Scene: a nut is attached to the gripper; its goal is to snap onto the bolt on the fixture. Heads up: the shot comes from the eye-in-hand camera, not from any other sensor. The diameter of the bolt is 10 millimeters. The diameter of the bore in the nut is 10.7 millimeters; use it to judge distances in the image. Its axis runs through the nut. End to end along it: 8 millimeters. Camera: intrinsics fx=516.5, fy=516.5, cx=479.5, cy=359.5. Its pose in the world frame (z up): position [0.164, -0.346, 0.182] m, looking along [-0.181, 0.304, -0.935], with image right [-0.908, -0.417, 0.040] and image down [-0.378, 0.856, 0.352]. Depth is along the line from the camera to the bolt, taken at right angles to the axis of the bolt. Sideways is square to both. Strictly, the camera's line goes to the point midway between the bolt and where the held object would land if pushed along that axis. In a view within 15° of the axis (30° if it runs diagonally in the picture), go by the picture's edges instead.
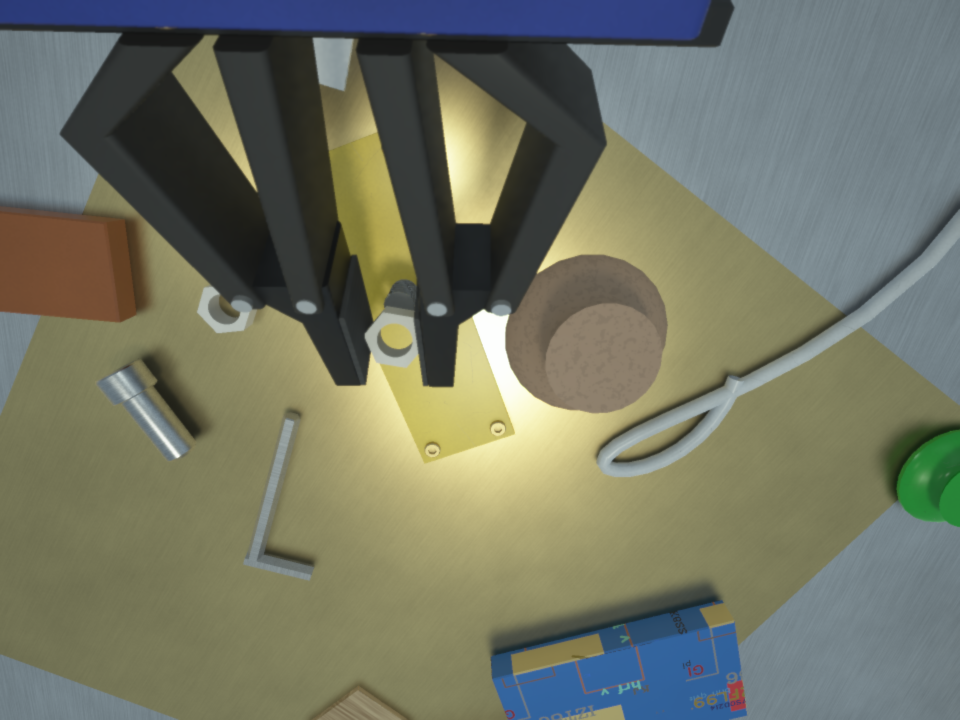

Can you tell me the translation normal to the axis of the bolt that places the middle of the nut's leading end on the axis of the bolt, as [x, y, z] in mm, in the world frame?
[2.8, -7.1, 0.0]
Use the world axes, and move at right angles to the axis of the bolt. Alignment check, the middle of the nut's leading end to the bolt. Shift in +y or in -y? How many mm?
-y, 7 mm
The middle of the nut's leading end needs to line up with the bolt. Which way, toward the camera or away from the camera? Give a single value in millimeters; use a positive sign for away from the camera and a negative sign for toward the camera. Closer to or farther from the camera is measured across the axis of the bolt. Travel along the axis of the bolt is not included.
-7
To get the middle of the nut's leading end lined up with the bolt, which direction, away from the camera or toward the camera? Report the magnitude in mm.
toward, 7 mm
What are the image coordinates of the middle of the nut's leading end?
[397, 332]
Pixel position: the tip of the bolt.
[398, 306]
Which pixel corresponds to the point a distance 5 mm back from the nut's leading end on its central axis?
[396, 337]
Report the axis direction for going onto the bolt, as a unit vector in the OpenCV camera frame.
[-0.04, -0.35, 0.94]
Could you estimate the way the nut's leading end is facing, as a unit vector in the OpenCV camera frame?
[-0.04, -0.33, 0.94]
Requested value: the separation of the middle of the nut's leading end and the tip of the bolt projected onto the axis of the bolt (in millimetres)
3 mm
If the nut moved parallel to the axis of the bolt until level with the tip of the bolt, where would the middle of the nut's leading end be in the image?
[398, 330]
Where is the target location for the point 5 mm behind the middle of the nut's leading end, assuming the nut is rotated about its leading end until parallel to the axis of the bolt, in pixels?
[396, 337]
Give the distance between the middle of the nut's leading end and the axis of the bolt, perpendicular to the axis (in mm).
8 mm
